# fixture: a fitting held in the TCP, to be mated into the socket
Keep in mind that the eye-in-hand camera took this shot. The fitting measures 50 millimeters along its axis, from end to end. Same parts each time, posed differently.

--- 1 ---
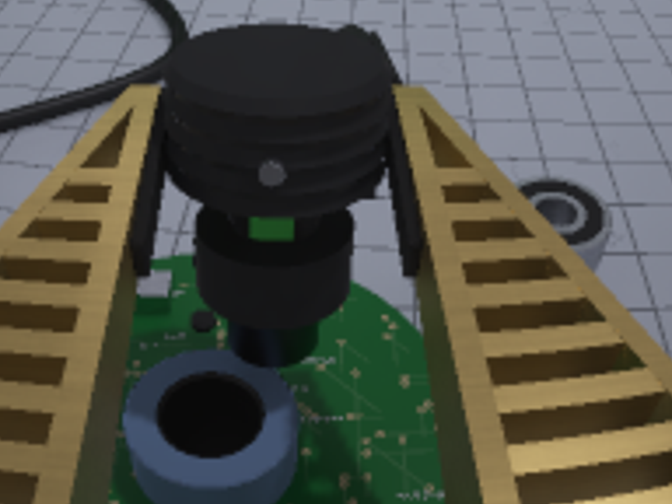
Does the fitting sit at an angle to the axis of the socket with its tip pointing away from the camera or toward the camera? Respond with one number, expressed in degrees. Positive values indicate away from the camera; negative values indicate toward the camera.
-10
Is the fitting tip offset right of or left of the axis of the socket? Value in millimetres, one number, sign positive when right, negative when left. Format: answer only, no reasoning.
+11
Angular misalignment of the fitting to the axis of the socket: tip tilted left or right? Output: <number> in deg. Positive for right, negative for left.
-1
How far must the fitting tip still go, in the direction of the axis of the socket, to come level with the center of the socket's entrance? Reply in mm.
7 mm

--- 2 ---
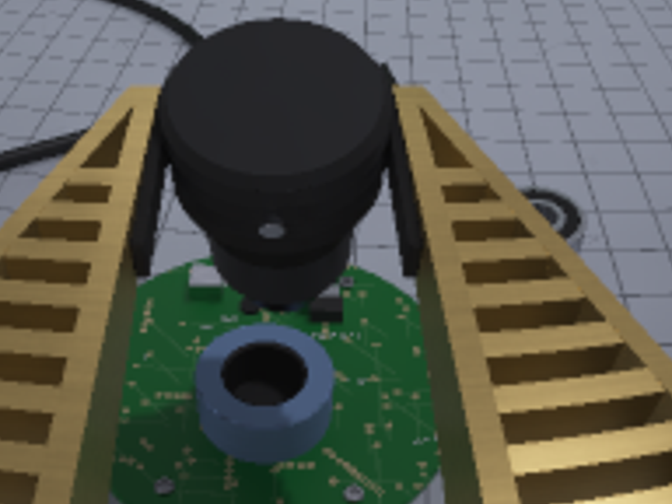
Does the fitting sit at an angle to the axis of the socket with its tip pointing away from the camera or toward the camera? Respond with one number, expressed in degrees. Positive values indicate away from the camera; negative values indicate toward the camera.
+15
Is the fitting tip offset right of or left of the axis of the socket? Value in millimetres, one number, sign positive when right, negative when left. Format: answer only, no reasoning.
+3
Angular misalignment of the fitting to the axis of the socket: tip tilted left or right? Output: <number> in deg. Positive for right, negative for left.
+2
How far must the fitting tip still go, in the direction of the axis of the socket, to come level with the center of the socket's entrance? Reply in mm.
28 mm

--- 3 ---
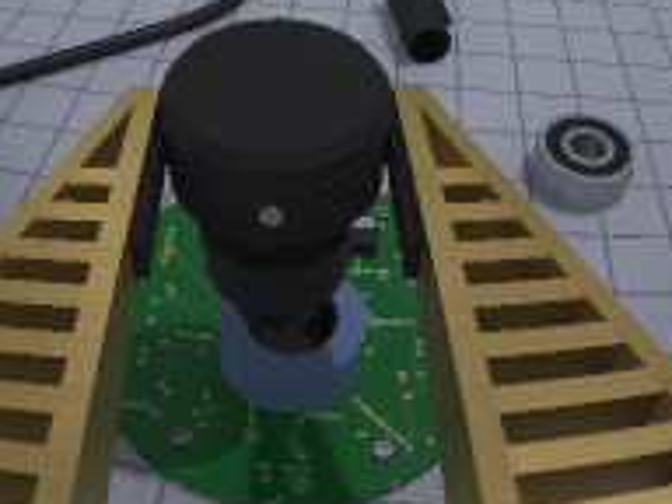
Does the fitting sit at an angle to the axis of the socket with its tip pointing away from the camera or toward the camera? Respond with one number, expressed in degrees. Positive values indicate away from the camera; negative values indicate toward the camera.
0
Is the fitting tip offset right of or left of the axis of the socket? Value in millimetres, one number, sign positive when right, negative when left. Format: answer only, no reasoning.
-3
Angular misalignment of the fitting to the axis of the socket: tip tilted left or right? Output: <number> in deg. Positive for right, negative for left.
0
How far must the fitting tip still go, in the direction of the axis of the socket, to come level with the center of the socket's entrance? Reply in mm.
11 mm

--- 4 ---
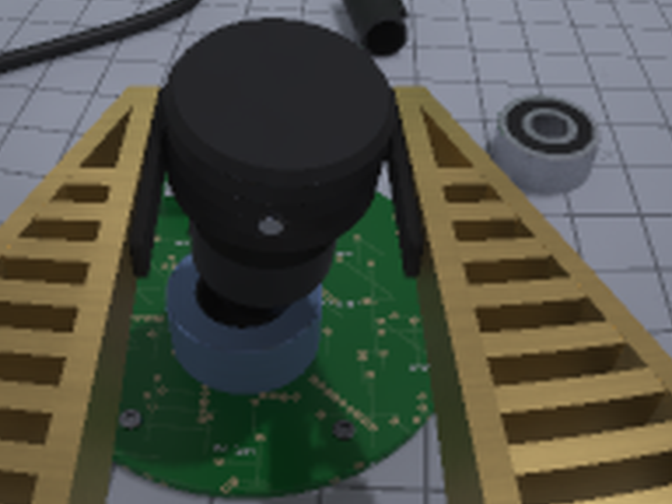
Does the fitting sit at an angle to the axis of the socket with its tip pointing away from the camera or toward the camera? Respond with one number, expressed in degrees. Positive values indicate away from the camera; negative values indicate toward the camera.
+9
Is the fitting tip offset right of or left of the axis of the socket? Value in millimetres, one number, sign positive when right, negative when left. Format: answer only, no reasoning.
+2
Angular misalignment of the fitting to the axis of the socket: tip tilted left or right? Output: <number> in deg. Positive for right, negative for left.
-4
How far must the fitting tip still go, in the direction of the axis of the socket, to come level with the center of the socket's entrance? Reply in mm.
1 mm

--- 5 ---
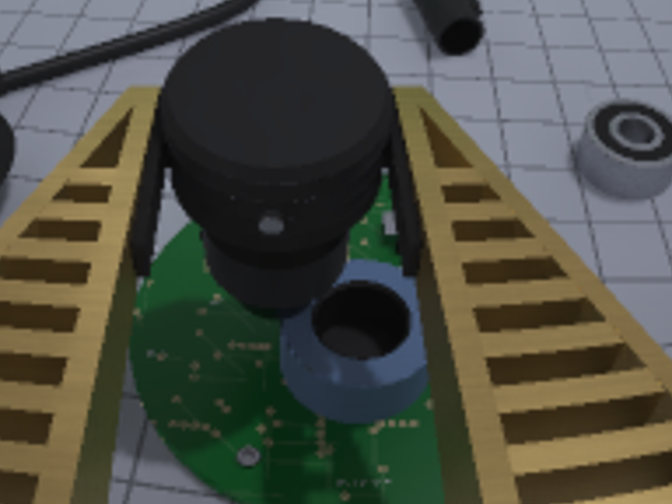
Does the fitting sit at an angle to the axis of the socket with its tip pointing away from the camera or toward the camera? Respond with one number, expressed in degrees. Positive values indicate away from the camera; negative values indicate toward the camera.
+6
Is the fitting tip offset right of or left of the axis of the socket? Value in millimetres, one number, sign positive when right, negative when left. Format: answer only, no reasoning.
-15
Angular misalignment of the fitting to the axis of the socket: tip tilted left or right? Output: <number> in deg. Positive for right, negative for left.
-1
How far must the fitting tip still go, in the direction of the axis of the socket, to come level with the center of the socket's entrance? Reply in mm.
1 mm

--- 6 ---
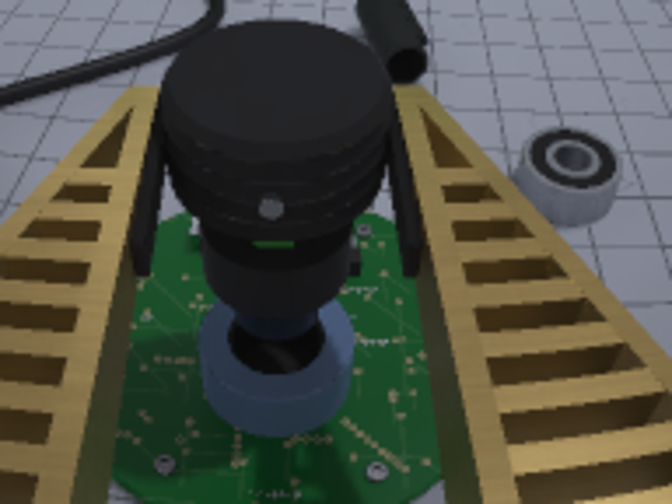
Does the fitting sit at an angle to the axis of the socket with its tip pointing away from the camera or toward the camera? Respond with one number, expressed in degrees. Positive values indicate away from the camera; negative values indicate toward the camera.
0
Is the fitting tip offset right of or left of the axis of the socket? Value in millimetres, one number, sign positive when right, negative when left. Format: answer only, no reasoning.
0
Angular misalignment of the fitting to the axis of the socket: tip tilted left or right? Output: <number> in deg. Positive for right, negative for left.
0
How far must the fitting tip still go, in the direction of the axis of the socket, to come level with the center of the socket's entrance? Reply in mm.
8 mm

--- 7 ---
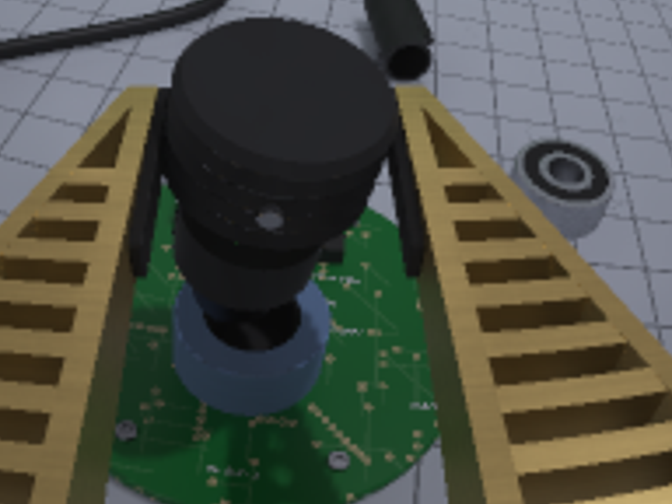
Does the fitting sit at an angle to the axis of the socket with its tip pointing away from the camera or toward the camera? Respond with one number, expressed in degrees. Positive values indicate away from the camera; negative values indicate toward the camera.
+5
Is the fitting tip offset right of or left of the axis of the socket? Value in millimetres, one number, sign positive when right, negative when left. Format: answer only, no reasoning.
-4
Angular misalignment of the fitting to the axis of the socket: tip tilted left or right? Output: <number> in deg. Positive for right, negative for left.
-6
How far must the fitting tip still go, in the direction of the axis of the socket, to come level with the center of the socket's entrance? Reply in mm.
4 mm

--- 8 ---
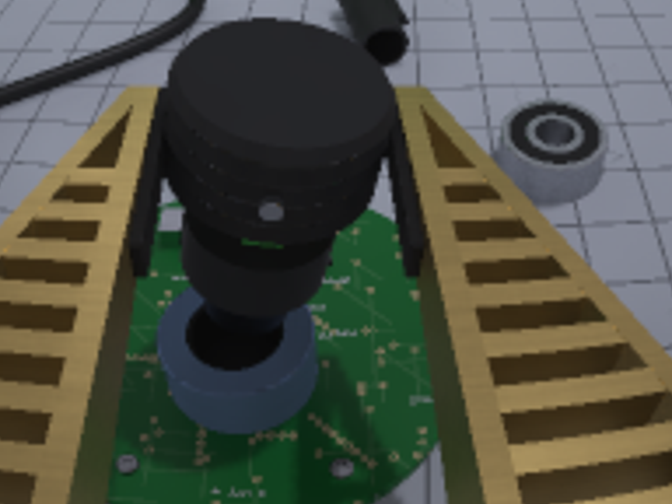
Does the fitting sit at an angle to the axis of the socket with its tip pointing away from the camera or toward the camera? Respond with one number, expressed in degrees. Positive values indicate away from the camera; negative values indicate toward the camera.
+3
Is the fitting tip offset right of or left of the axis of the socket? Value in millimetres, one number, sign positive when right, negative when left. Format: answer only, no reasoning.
+3
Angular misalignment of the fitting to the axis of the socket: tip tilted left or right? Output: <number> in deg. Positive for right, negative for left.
-12
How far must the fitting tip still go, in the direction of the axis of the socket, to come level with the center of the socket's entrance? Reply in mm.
5 mm
